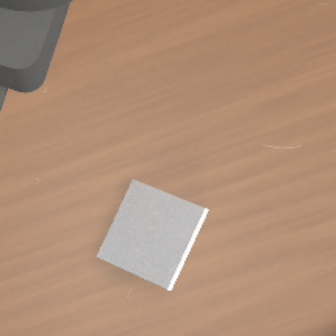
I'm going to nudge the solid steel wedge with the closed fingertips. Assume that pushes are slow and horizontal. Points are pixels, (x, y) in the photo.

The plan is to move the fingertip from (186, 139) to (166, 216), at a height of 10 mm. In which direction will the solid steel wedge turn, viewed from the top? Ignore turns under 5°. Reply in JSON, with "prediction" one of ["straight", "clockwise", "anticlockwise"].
{"prediction": "straight"}
